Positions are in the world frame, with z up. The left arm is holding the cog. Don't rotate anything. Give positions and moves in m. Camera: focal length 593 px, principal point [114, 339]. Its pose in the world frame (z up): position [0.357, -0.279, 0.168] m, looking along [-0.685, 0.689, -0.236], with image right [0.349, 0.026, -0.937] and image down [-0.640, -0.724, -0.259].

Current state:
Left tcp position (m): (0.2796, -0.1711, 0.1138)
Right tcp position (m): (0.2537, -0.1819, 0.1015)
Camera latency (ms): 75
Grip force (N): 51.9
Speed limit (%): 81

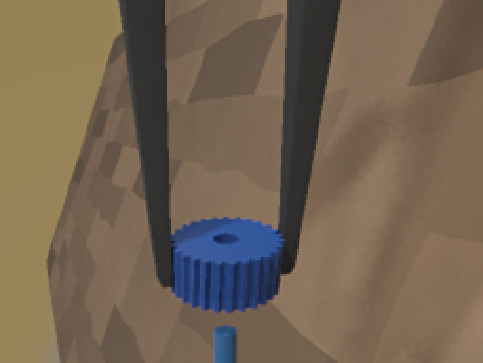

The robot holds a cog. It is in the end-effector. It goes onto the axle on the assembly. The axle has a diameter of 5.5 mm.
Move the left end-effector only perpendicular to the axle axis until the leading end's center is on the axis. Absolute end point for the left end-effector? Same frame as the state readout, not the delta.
(0.2812, -0.1767, 0.1149)
